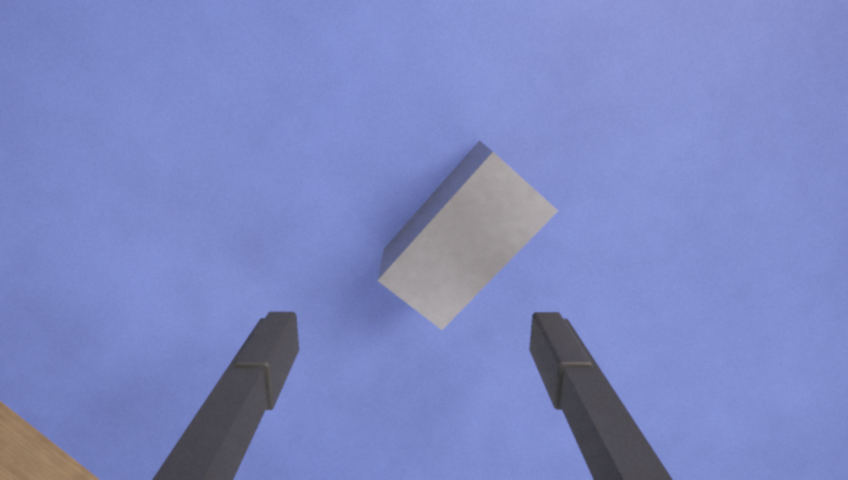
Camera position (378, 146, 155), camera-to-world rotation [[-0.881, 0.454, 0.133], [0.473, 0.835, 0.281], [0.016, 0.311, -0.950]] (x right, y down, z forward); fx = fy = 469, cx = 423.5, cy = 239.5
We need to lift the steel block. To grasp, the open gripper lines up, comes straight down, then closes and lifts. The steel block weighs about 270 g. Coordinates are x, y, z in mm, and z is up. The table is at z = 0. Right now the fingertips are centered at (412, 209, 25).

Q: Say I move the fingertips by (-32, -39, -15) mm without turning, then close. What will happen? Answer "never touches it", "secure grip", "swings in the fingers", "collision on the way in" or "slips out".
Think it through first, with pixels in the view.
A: Open fingertips: (330, 164) and (563, 166)
Their height above the table: 10 mm
Way in: clear.
The fingers overlap it by 18 mm from their tips.
They meet a corner or a slope.
That's too steep for friction to hold.
Answer: slips out
